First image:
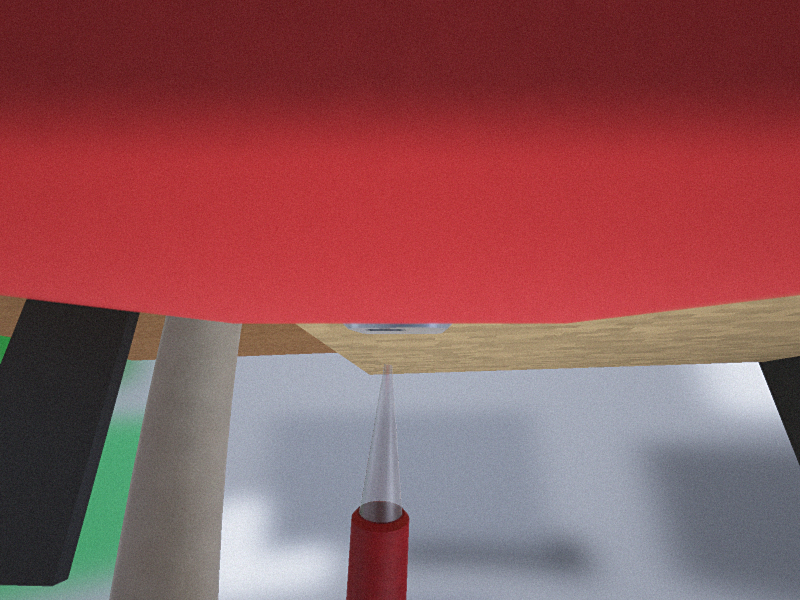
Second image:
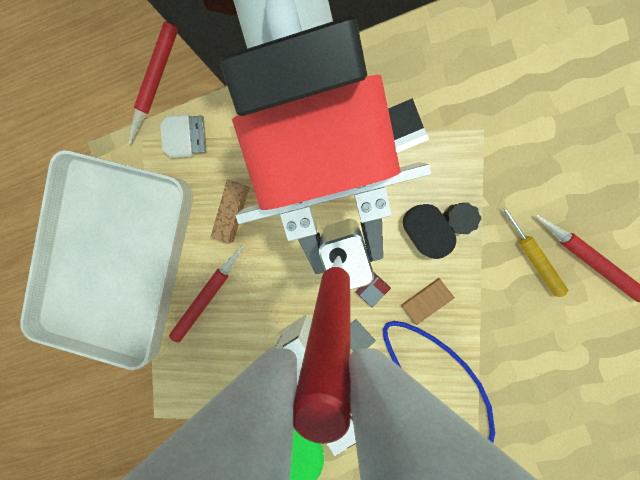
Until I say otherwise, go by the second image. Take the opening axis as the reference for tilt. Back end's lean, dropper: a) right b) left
b
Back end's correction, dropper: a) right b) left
a
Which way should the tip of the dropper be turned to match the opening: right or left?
Left
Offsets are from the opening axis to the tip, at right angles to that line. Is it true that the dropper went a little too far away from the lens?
No
